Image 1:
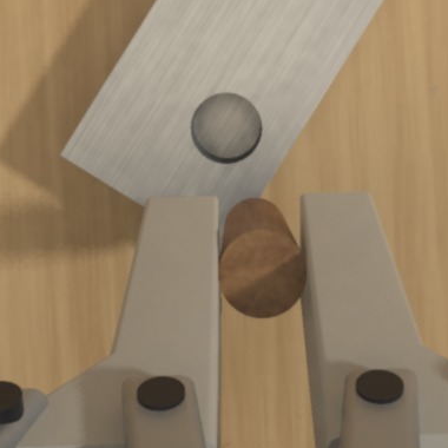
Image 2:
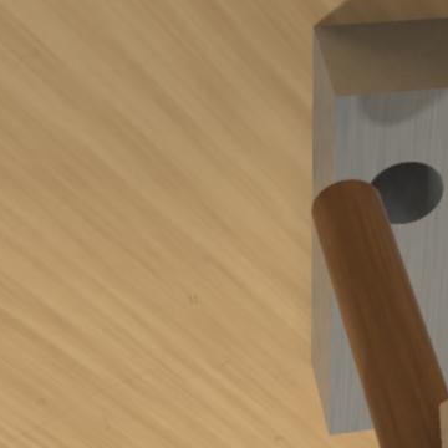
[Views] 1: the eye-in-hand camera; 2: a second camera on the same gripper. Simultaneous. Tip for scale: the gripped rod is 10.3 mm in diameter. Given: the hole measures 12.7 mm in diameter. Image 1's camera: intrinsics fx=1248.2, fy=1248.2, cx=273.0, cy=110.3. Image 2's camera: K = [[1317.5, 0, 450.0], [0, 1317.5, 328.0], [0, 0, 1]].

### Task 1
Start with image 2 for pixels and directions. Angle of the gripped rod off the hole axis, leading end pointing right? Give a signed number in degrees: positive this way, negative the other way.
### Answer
-1

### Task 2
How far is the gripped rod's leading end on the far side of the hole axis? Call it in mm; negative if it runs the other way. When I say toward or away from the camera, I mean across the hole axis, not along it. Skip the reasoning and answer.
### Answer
-14

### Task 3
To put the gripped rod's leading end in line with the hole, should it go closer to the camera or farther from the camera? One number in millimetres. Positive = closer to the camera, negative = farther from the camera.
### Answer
-14

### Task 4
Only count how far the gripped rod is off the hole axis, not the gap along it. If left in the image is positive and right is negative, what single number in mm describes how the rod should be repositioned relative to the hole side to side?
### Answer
-9 mm

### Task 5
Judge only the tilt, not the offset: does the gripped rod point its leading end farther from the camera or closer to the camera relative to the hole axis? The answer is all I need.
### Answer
closer
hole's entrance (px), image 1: (226, 128)
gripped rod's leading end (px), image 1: (255, 228)
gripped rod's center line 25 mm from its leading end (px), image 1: (257, 242)
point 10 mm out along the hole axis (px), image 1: (225, 130)
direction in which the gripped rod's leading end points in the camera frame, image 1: [-0.03, 0.01, 1.00]
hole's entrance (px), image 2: (405, 193)
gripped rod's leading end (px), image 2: (346, 207)
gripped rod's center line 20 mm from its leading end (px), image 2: (377, 304)
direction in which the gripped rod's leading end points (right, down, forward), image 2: [-0.26, -0.71, 0.65]
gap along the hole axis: 15 mm
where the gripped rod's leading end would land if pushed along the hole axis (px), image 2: (327, 144)
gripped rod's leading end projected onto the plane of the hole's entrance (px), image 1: (253, 218)

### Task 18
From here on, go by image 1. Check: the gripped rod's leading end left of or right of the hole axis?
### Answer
right
